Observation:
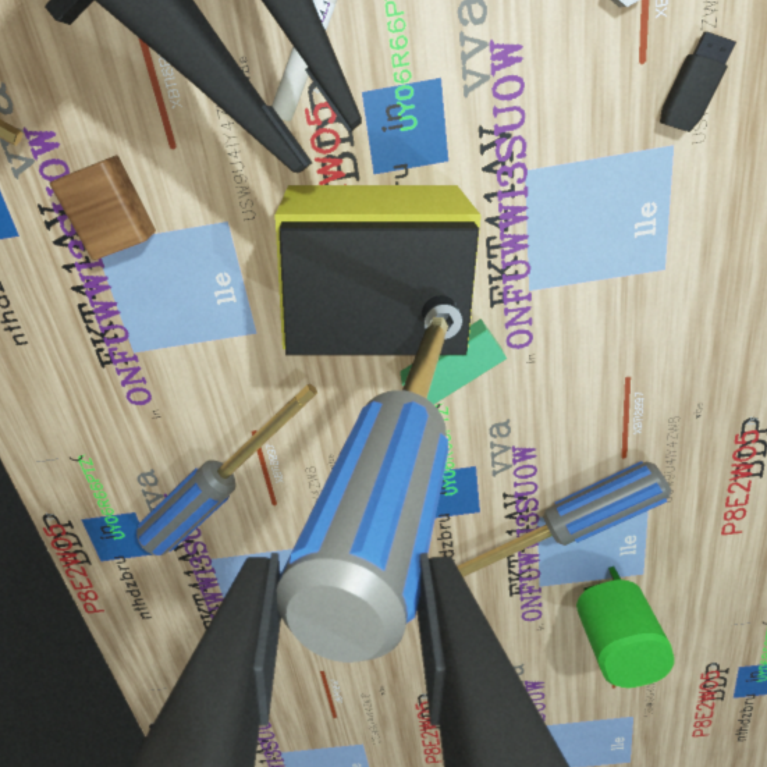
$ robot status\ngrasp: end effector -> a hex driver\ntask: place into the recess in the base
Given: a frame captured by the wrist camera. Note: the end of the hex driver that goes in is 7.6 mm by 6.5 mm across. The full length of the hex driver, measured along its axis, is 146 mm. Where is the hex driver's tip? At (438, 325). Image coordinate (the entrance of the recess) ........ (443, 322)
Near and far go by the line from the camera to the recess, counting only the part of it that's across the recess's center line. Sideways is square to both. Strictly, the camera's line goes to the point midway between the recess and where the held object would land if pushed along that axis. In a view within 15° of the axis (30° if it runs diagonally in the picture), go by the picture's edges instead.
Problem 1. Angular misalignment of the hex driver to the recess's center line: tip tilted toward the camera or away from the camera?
Away
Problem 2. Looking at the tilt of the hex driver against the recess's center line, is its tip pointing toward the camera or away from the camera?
Away
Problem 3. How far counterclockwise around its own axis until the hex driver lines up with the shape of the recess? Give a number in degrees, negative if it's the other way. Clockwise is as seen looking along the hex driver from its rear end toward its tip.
0
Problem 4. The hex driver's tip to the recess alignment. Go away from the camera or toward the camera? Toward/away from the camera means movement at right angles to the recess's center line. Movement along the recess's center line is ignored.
Away
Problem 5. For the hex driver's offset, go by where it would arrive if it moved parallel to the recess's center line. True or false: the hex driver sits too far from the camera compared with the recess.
False
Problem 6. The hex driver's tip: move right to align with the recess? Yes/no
Yes
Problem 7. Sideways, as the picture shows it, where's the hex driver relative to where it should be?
Too far left
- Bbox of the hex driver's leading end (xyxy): [429, 317, 446, 332]
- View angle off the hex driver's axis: 21°
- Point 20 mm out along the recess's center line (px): (450, 344)
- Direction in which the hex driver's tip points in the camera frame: [0.24, -0.42, 0.87]
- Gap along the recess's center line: 4 mm
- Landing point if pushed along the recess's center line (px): (436, 320)
